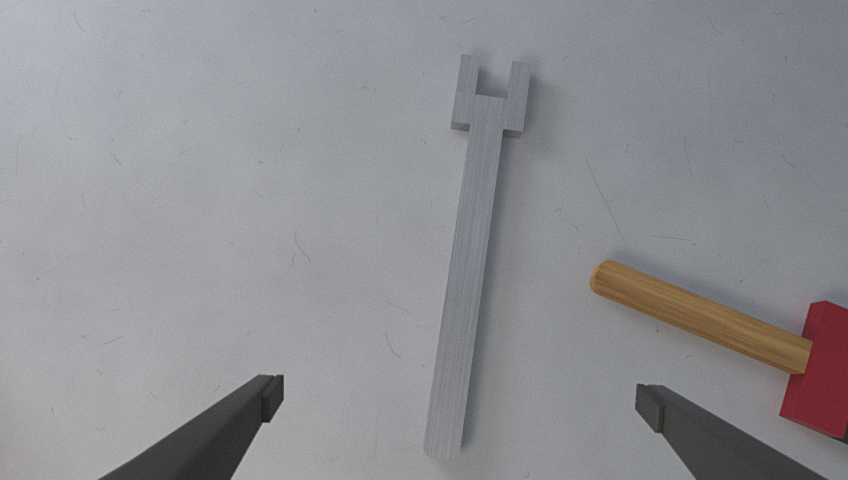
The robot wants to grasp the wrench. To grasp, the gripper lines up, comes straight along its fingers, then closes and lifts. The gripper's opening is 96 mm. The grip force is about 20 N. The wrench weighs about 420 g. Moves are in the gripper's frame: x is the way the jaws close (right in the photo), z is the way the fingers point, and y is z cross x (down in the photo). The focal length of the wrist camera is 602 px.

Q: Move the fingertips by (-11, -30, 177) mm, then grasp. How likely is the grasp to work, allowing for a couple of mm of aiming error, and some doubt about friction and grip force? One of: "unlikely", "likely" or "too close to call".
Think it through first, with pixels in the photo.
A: Open fingertips: (339, 220) and (511, 224)
Their height above the table: 7 mm
Way in: clear.
The fingers overlap it by 6 mm from their tips.
Width at the pads: 18 mm
Once gripped, the pads press on it head-on.
Weight: about 420 g
Center of mass: (472, 227)
The pads can hold that.
Answer: likely
